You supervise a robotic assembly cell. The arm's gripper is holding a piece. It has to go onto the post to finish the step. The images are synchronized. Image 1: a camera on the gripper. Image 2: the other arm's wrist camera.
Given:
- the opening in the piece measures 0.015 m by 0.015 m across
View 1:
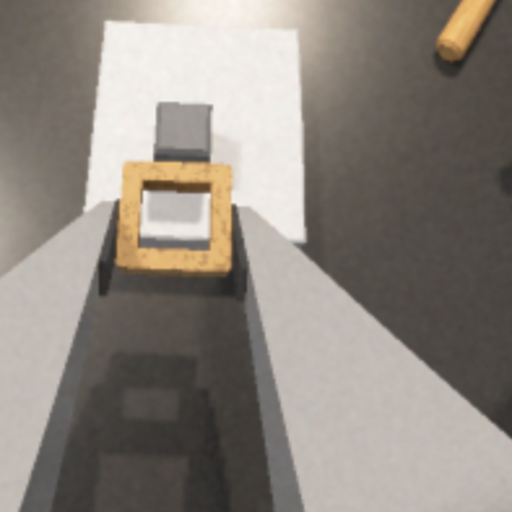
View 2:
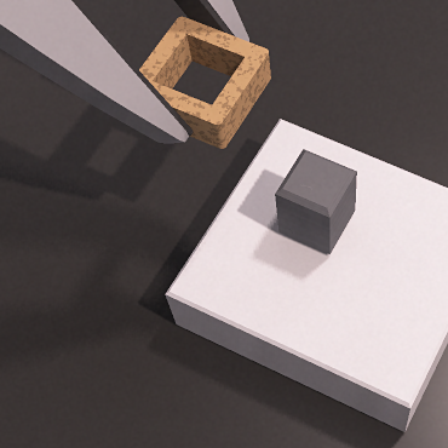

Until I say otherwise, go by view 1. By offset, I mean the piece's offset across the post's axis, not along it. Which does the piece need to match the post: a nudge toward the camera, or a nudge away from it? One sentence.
It needs a nudge away from the camera.
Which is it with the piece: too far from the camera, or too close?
Too close to the camera, 29 mm.
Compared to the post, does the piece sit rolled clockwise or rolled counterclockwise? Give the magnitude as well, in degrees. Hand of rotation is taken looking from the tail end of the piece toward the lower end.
1° counterclockwise
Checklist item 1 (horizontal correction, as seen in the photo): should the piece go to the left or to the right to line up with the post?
Right
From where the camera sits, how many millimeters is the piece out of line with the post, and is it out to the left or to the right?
1 mm, to the left
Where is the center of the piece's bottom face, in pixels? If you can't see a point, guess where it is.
[175, 224]
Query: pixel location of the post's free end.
[183, 126]
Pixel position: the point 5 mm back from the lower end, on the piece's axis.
[175, 219]
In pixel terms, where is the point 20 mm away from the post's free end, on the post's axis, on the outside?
[185, 95]
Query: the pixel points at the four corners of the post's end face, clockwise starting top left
[161, 104], [207, 106], [206, 149], [158, 147]
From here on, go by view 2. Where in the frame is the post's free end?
[316, 179]
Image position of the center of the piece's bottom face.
[204, 95]
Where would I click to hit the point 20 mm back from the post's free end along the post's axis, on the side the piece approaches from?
[314, 128]
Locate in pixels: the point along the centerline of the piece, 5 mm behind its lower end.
[201, 80]
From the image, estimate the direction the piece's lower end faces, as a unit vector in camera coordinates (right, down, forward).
[-0.02, 0.45, 0.89]
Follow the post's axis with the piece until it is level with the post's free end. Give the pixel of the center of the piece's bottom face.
[211, 131]
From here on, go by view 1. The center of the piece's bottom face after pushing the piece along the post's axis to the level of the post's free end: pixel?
[174, 238]
